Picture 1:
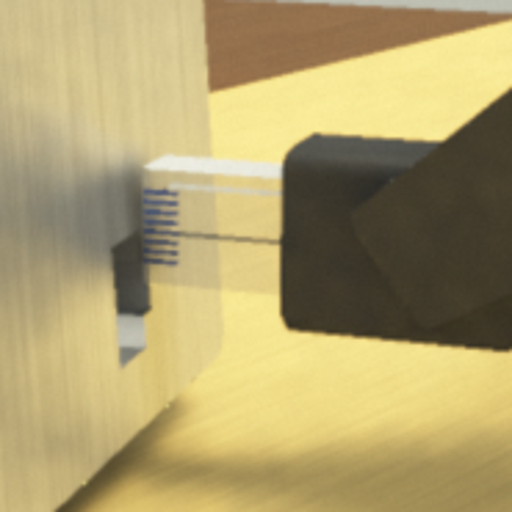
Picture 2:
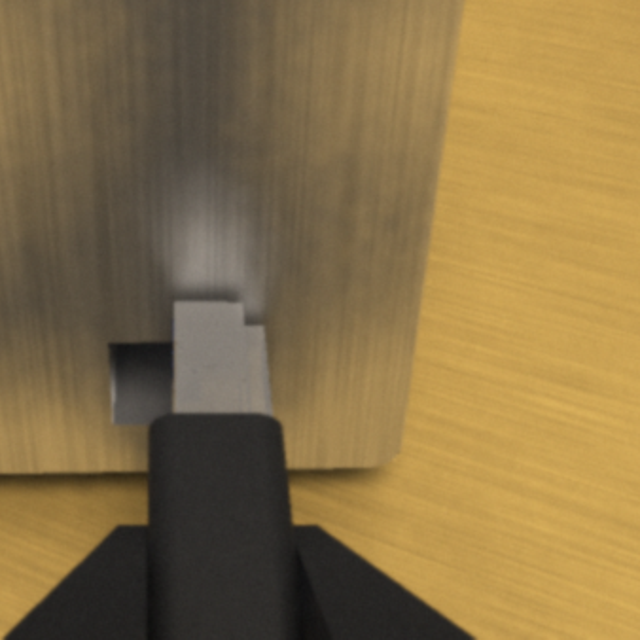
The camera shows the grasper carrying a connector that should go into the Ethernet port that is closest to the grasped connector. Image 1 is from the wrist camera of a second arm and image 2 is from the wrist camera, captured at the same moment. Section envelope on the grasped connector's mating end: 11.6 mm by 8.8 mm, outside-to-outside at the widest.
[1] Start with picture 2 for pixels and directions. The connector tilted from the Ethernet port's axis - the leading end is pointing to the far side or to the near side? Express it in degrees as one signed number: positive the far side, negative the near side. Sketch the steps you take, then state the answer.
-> If it were straight, the connector would be seen about 46° from end-on
It's seen about 49° from end-on
Its tail end leans 49 - 46 = 3° to the far side, so its leading end points to the near side
So: -3
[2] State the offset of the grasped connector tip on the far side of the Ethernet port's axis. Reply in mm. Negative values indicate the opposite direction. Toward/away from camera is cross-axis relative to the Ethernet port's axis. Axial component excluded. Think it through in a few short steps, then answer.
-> Picture 2: leading end at [206, 341], Ethernet port at [145, 384]
Picture 1: leading end at [151, 218], Ethernet port at [129, 299]
Let g be the gap along the axis, d the offset away from picture 2's camera, and s the offset to the right in picture 2
s ≈ 6.3 mm
In picture 2 it looks -4.2 mm out along the axis: 0.74 g + 0.67 d - 0.02 s = -4.2
In picture 1 it looks -8.1 mm across the axis (down is positive): 0.96 d - 0.29 s = -8.1
Solving: g = 0.4 mm, d = -6.5 mm
So: -6.5
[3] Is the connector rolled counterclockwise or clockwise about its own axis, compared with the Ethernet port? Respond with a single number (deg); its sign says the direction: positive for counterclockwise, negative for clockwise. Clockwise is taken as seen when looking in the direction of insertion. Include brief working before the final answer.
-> Across its leading end, its midline runs from [162, 340] to [251, 341]
Matched to the Ethernet port, that would run from [162, 341] to [251, 340]
So it's rolled about 1° clockwise
So: -1
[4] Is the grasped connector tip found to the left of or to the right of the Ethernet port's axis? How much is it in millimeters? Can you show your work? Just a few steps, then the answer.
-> Leading end at [206, 341], Ethernet port at [145, 384]
Gap along the axis ≈ 0.5 mm
Pushed straight in, it lands at [206, 337]
Its miss has a component of 62.0 px right
Scale that way ≈ 9.9 px/mm
Offset = 62.0 / 9.9 = 6.3 mm
So: right, 6.3 mm
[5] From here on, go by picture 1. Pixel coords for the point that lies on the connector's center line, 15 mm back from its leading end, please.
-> [296, 230]
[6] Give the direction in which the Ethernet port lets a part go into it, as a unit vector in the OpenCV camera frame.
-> [-0.95, 0.00, 0.33]
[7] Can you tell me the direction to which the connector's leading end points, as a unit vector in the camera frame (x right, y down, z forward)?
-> [-0.95, -0.06, 0.32]
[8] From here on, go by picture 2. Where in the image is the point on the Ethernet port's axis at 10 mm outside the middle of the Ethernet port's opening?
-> [145, 465]
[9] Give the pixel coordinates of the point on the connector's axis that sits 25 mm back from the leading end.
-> [217, 580]
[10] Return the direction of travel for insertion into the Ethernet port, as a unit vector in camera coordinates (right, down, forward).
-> [0.00, -0.54, 0.84]
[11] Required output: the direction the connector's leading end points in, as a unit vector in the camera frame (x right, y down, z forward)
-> [0.00, -0.59, 0.81]
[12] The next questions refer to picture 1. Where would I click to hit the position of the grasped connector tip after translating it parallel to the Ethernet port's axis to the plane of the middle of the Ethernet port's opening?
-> [146, 218]
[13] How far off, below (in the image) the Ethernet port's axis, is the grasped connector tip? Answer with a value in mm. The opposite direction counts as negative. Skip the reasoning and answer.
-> -8.0
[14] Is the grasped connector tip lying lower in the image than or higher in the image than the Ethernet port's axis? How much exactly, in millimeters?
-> higher, 8.0 mm
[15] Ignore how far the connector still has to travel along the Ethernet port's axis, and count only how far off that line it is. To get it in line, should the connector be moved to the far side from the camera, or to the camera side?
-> To the camera side, 4.3 mm.
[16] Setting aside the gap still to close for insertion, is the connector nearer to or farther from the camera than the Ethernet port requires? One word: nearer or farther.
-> farther
